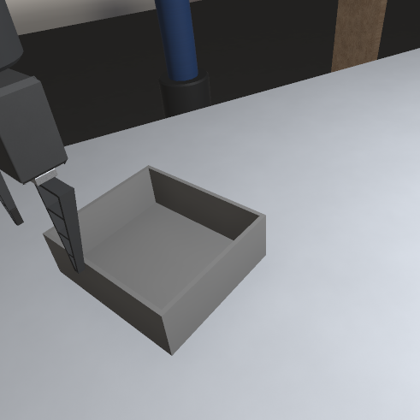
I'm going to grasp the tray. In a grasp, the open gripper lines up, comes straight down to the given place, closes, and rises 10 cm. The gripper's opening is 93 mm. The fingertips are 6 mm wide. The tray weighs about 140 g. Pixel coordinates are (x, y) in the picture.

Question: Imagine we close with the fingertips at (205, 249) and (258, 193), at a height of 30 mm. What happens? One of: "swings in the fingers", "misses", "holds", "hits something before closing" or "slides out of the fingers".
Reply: holds
